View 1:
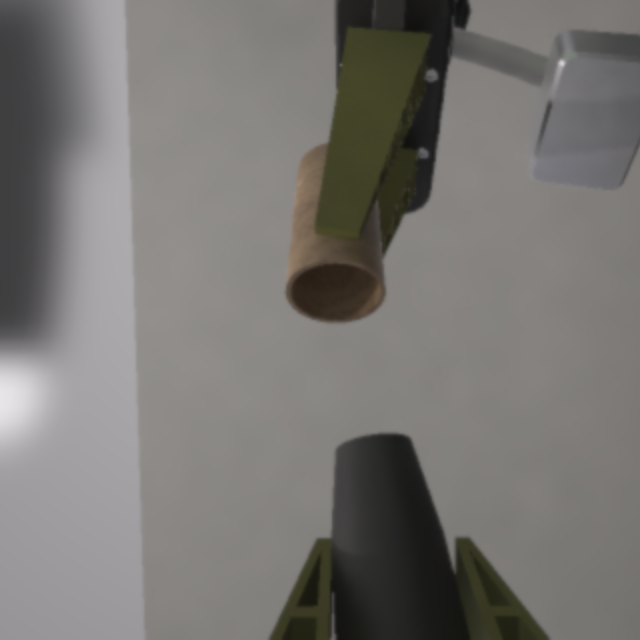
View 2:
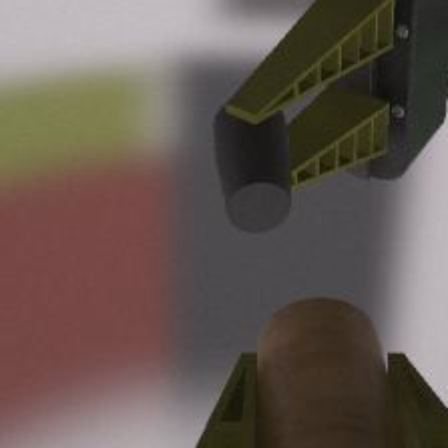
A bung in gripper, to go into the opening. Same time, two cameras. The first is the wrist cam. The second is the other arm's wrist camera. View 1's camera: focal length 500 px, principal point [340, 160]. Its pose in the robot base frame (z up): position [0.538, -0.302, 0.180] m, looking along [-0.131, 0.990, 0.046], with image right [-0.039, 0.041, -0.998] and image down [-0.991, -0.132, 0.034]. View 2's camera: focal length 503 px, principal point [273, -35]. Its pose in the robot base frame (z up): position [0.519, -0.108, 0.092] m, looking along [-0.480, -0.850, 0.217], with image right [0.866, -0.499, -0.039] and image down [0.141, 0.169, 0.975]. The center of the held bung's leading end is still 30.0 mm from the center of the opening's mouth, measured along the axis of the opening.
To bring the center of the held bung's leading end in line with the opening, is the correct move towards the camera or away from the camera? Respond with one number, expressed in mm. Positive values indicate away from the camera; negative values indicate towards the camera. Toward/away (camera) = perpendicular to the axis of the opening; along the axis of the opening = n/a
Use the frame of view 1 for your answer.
-13
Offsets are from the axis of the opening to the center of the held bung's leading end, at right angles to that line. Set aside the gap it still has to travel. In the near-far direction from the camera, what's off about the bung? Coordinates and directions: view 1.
It's too far from the camera.
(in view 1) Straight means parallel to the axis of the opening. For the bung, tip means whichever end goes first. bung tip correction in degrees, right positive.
6
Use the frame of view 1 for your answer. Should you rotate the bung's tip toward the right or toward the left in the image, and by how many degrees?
Toward the right, 6°
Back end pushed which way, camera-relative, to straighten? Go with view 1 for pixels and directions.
Toward the camera.
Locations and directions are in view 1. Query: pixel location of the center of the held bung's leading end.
[373, 446]
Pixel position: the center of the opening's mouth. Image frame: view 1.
[335, 293]
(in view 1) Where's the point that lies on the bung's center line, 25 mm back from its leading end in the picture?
[396, 602]
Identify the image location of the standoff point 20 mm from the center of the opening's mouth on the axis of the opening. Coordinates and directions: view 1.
[335, 370]
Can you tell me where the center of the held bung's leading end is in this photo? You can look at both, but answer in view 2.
[258, 208]
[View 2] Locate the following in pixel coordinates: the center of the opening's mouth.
[319, 347]
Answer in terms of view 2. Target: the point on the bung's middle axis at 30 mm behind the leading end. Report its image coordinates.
[250, 132]
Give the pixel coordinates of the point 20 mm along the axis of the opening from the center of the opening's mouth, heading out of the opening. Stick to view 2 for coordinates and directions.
[311, 266]
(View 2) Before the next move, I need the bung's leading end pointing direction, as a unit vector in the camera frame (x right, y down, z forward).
[0.12, 0.34, -0.93]
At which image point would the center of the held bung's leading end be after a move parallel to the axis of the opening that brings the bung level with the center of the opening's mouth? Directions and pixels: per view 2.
[254, 315]
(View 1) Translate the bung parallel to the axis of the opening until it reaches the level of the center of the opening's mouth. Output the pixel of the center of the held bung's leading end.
[367, 324]
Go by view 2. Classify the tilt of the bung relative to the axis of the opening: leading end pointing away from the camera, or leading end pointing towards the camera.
away
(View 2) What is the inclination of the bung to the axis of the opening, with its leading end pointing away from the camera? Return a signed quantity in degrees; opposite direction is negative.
7
